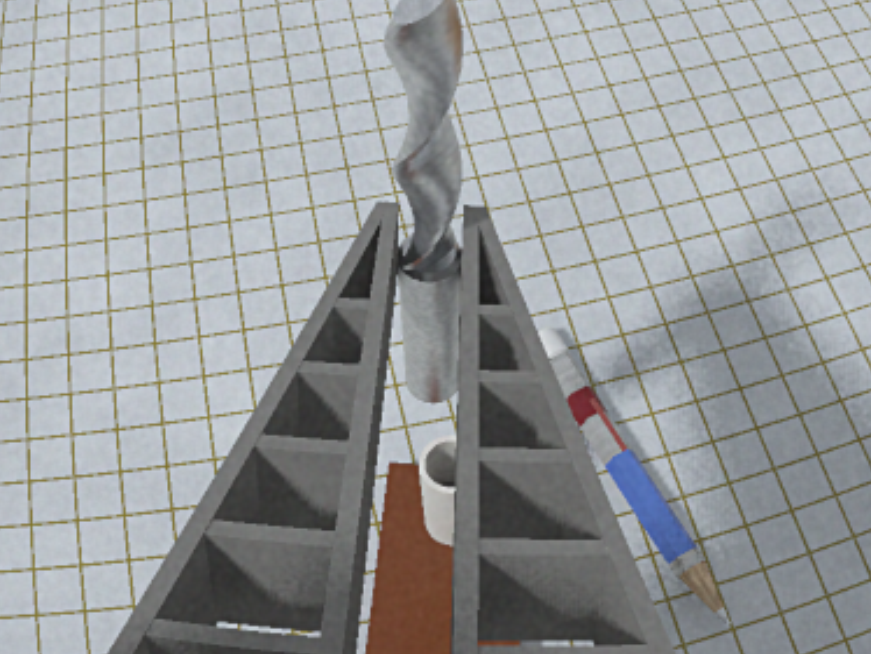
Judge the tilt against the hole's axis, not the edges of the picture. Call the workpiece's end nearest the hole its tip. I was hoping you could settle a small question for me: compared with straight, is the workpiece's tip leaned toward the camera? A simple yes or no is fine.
Yes
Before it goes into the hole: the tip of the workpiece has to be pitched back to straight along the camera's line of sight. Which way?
Away from the lens
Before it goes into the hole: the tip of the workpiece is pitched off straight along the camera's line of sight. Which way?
Toward the lens
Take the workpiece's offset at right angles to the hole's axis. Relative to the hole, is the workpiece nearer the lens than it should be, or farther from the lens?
Farther
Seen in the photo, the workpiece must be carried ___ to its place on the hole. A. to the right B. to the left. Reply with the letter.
A
